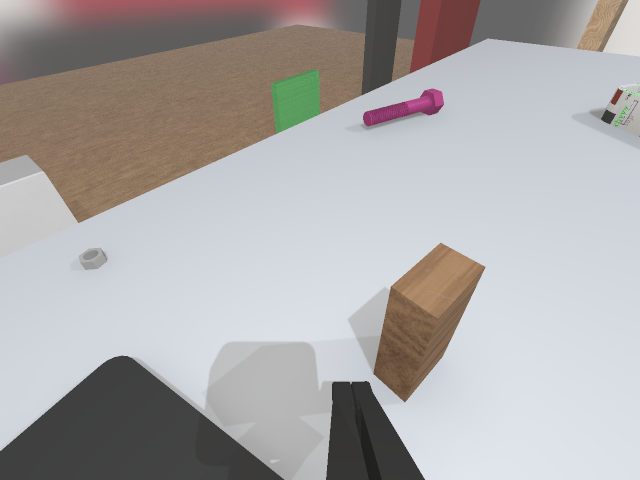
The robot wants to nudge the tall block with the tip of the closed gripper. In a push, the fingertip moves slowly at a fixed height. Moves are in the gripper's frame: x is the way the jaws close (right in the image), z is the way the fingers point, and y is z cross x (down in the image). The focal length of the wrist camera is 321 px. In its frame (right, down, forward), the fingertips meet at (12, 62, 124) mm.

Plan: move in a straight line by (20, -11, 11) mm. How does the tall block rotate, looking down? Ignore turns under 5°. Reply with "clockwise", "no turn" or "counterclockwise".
no turn

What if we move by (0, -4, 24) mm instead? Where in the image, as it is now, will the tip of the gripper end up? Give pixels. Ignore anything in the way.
(346, 366)

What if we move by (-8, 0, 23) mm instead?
(329, 376)

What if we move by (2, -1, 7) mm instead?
(354, 388)

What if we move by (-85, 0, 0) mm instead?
(133, 401)
